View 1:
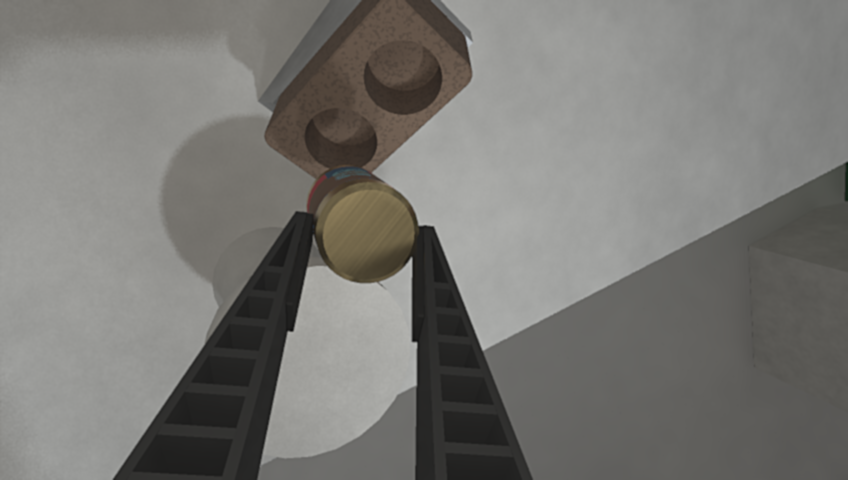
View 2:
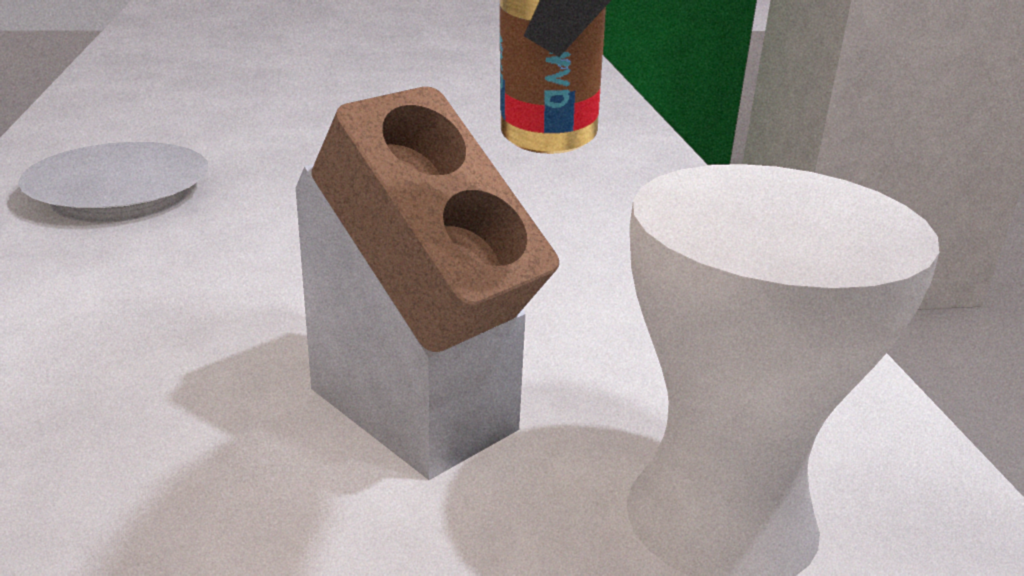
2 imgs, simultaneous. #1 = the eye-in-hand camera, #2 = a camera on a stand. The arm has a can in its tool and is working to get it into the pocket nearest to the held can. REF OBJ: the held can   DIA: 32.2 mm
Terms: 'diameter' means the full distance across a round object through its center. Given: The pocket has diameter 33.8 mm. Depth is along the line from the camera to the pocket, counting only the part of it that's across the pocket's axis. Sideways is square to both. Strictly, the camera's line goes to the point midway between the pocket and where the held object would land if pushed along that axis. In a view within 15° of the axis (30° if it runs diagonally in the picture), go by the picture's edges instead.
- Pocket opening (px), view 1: (341, 141)
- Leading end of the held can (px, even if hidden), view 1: (346, 204)
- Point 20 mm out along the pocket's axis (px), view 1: (336, 165)
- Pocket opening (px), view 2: (485, 227)
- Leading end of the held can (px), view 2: (548, 133)
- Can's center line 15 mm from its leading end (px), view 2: (550, 91)
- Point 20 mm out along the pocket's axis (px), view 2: (509, 194)
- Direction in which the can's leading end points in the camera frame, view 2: [0.01, 0.79, 0.61]
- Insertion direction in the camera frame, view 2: [-0.42, 0.51, 0.75]
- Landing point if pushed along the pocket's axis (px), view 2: (491, 214)
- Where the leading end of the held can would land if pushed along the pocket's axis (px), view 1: (356, 143)

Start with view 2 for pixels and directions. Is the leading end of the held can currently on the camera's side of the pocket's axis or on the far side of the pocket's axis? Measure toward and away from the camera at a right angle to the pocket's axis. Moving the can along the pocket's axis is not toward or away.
Far side

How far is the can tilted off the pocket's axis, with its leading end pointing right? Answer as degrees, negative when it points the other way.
30

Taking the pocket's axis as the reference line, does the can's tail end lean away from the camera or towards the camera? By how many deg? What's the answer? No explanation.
7° away

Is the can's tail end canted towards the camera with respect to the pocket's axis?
No
